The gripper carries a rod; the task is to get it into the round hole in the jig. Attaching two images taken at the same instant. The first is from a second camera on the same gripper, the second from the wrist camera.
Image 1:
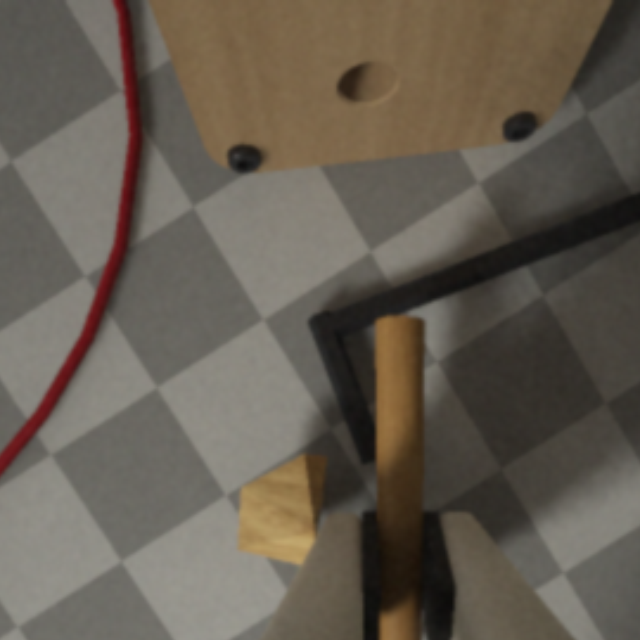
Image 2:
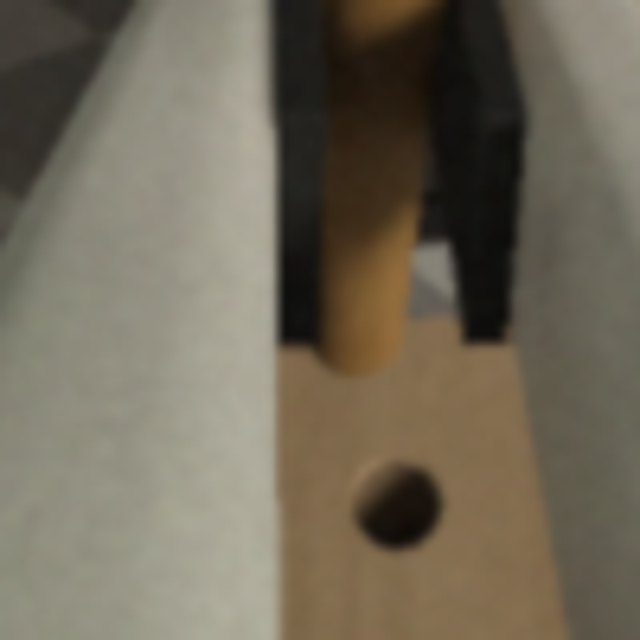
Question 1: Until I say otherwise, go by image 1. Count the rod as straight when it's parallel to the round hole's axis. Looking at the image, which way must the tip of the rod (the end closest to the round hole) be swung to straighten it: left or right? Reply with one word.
left
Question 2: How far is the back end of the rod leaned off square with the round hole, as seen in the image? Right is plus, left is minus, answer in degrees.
-7.4°
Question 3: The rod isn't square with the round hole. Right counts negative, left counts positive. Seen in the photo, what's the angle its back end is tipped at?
7.4°
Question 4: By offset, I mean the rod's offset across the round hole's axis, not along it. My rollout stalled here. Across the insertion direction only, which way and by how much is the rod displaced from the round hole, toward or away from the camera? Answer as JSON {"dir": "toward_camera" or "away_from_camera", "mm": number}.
{"dir": "away_from_camera", "mm": 4.6}
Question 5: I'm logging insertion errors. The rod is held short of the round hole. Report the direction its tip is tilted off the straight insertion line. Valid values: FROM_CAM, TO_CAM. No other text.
TO_CAM
